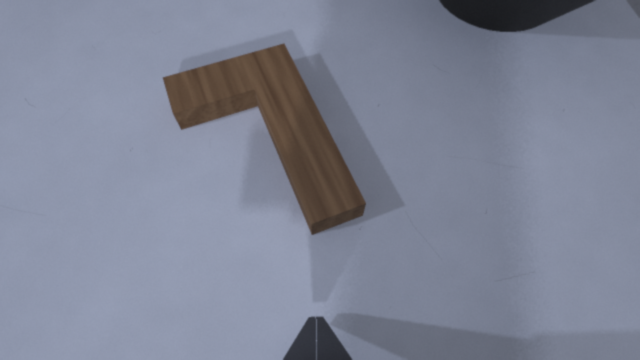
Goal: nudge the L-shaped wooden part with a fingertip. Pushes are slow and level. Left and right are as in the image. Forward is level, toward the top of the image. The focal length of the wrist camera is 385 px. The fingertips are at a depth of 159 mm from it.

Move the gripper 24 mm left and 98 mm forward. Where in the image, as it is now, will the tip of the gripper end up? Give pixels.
(272, 126)

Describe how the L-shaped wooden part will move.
It slides, and turns counterclockwise by about 5° (seen from above).

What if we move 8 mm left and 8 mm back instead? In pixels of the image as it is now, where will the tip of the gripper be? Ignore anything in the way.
(296, 342)

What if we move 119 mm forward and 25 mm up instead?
(317, 64)
